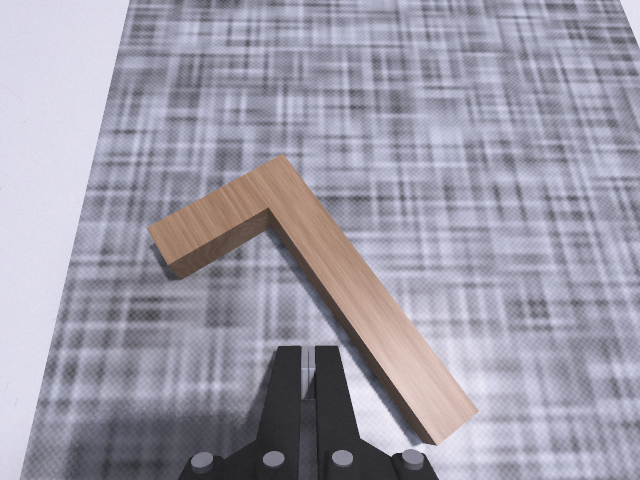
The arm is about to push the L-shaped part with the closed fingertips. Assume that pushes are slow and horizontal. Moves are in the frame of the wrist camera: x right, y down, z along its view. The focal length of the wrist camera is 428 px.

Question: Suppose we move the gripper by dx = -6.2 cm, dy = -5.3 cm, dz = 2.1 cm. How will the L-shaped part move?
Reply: It slides, and turns clockwise by about 25° (seen from above).

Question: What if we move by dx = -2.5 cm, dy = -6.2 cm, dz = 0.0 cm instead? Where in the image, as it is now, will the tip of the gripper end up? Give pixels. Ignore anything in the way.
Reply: [237, 183]

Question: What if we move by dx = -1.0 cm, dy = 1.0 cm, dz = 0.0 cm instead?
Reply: [279, 388]

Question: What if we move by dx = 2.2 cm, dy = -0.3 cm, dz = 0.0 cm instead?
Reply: [370, 351]
